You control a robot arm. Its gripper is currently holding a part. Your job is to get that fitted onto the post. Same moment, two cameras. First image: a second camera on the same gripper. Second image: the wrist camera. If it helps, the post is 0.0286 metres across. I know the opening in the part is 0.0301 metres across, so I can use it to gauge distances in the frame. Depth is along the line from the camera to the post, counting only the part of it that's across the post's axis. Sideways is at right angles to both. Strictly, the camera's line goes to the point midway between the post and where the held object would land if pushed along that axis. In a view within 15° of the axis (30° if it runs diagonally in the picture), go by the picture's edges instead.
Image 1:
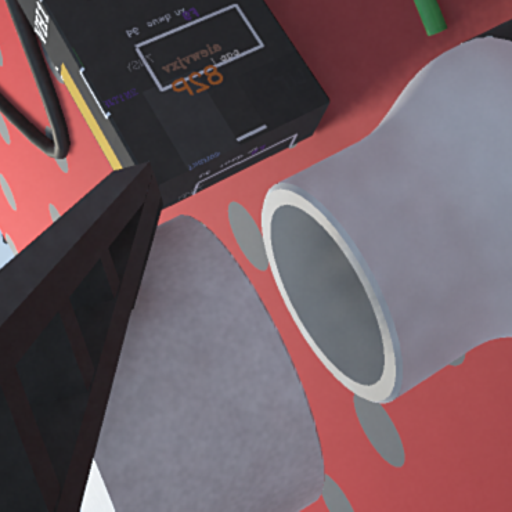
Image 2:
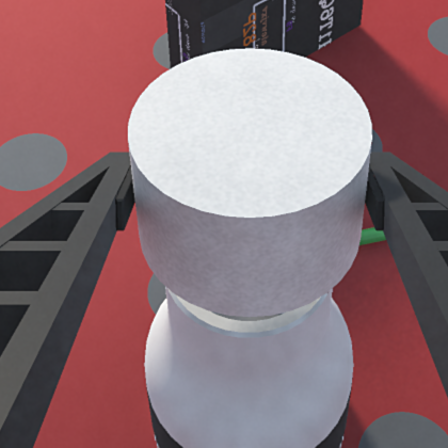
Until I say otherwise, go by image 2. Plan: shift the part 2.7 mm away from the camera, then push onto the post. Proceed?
Not yet. Tilt the part's rear end 3° toward the camera, pivoting on its leading end. Then make that move, and guide it straight on.
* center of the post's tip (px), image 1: x=324, y=294
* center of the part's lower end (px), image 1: x=243, y=354
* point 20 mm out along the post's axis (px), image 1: x=178, y=378
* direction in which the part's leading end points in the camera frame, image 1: [0.84, -0.34, 0.42]
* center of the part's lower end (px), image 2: x=250, y=223
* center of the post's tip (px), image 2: x=248, y=258
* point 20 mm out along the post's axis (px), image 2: x=248, y=179
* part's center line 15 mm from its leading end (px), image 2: x=249, y=154
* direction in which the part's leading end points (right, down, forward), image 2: [0.00, 0.79, 0.61]
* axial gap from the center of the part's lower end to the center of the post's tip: 12.9 mm
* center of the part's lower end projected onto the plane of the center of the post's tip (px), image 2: x=250, y=272
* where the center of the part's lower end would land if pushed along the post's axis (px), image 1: x=335, y=300
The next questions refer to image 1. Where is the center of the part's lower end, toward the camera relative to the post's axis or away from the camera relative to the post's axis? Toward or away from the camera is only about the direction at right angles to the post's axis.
toward
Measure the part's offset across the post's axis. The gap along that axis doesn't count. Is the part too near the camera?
Yes
